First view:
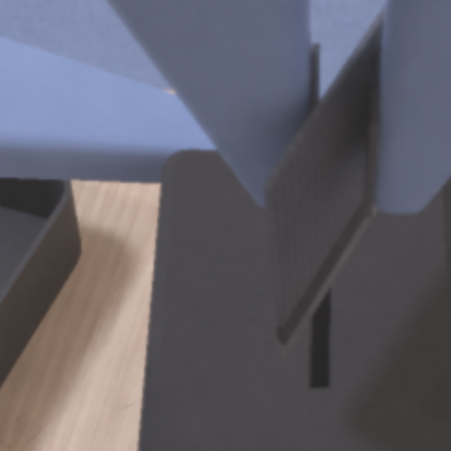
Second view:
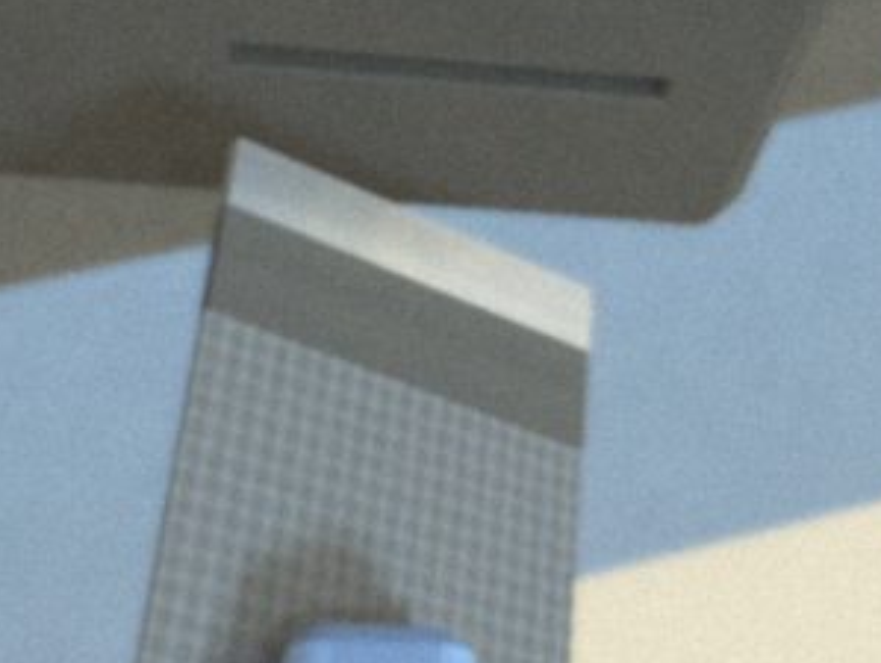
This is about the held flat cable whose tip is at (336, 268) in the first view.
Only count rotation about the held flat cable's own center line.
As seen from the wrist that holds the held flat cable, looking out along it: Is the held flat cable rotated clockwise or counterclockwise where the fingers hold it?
clockwise

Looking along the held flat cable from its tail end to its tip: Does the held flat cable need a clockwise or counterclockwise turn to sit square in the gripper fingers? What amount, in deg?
28° counterclockwise

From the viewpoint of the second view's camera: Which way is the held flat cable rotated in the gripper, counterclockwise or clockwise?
clockwise

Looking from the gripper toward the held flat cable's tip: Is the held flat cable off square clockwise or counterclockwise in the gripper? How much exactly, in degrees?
28° clockwise
